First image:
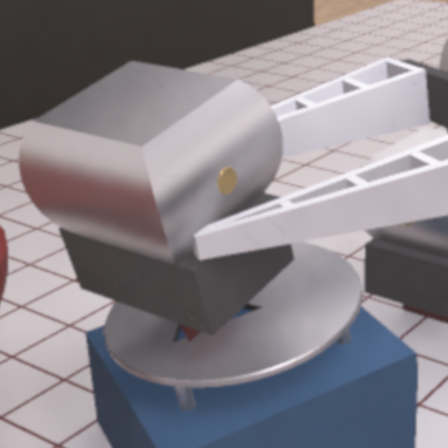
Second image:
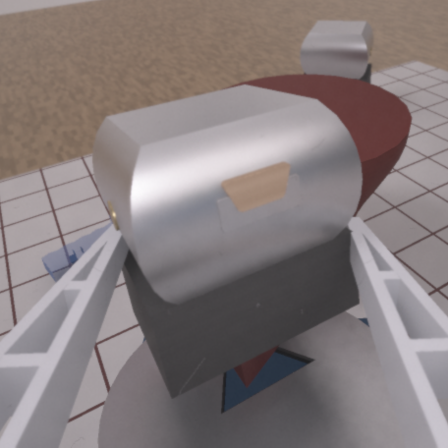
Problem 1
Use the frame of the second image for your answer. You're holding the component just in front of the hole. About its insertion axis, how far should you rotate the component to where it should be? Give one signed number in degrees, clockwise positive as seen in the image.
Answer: +27°
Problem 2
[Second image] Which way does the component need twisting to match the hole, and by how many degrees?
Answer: Clockwise, 27°
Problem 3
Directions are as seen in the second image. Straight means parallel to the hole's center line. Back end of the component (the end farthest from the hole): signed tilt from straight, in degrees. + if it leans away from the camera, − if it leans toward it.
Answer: 4°
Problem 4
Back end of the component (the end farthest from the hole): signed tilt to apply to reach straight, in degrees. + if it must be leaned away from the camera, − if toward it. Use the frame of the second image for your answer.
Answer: -4°
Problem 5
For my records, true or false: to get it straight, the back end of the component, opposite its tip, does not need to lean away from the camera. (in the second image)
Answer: True
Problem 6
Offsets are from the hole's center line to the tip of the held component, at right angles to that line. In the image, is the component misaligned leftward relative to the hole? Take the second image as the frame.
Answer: Yes
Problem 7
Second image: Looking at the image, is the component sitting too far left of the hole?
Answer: Yes
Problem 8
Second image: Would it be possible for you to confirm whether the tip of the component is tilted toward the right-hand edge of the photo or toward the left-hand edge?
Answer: It is tilted toward the right-hand edge.
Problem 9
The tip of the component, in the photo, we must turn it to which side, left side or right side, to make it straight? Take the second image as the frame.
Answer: left
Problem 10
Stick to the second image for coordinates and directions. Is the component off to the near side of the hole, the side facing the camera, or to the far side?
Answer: far
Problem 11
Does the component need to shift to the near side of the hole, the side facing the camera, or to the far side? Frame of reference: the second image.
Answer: near
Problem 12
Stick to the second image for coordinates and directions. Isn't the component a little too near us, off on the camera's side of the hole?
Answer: No
